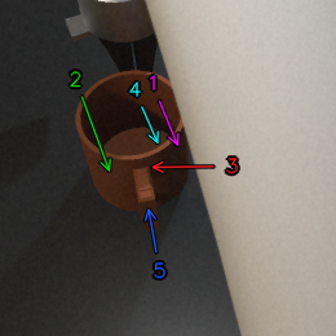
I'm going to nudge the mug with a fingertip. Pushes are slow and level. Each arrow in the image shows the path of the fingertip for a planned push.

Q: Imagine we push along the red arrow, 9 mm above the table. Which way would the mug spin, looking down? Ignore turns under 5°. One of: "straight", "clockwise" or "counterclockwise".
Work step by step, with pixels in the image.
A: The push goes from (213, 166) to (153, 167).
In the image, it goes mostly left.
The center of mass is at (138, 152). Projected to the push's height, it's at (140, 167).
The push's line passes through the center of mass.
Pushing left, through the center of mass, slides it with almost no turn.
Answer: straight
